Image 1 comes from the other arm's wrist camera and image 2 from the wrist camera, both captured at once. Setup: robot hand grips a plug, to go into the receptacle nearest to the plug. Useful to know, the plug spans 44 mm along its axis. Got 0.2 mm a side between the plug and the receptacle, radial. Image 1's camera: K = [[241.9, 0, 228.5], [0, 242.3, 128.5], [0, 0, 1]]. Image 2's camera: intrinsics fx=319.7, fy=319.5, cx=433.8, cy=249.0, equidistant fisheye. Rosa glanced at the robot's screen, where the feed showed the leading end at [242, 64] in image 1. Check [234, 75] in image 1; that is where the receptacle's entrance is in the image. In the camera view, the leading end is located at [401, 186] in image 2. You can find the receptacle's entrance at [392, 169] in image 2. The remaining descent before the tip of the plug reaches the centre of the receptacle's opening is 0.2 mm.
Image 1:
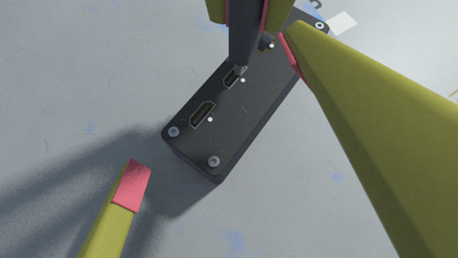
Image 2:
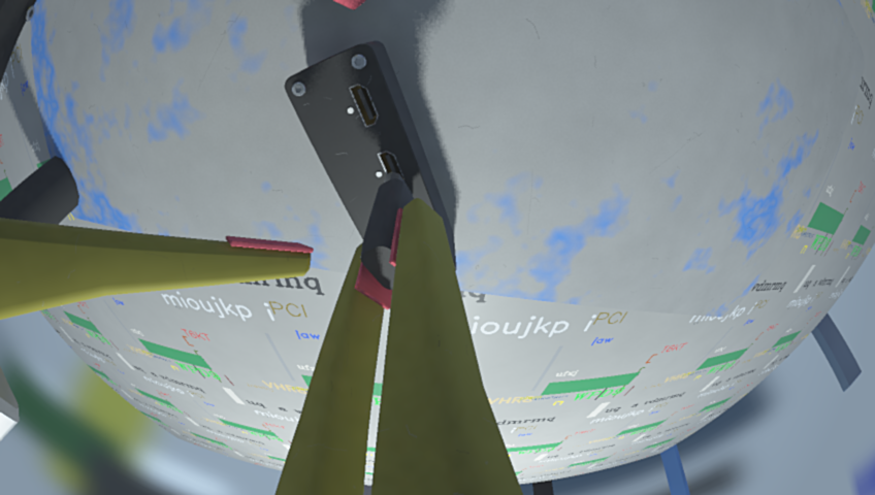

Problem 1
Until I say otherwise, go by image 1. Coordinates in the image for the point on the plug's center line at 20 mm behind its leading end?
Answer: [244, 35]
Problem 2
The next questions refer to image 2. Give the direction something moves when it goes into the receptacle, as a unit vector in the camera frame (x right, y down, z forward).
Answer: [0.00, -0.63, 0.77]
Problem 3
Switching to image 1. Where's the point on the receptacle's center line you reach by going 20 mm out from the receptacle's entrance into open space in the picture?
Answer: [235, 47]
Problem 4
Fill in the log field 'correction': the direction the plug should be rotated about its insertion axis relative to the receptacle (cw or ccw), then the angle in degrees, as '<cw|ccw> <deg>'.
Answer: cw 10
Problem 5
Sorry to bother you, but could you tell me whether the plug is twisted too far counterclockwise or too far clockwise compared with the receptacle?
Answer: Counterclockwise
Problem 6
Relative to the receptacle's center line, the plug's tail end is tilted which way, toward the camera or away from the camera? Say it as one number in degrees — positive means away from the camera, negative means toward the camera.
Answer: 0
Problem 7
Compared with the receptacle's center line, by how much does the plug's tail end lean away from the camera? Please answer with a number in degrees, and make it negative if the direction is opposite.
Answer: 0
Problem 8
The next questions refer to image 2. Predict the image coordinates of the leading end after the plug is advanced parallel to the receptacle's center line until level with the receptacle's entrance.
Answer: [401, 186]
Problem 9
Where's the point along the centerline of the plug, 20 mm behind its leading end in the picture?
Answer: [395, 216]
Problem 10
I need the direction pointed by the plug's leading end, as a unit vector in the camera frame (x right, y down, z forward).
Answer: [0.00, -0.63, 0.77]
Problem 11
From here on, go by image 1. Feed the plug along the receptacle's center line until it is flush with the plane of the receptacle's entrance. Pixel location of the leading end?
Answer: [242, 64]
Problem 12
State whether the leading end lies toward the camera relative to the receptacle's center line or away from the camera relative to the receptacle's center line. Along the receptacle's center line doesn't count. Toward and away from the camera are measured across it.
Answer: away
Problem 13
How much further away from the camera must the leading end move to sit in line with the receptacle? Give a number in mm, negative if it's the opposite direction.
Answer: -6.6
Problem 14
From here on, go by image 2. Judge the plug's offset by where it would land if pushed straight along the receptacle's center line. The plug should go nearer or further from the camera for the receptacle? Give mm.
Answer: Nearer, 6.1 mm.
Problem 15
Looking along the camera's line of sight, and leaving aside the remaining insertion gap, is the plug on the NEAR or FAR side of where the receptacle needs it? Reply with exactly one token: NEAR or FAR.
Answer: FAR
